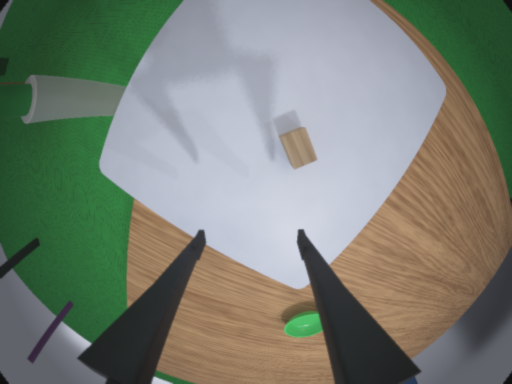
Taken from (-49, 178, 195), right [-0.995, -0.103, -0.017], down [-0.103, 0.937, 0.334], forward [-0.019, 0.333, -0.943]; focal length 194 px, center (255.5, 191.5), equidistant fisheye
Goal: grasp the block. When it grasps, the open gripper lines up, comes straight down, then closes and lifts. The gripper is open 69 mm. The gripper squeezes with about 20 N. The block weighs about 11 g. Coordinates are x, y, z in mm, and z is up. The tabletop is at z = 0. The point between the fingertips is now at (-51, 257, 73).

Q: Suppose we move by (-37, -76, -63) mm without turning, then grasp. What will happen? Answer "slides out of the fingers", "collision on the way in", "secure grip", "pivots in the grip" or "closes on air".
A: secure grip
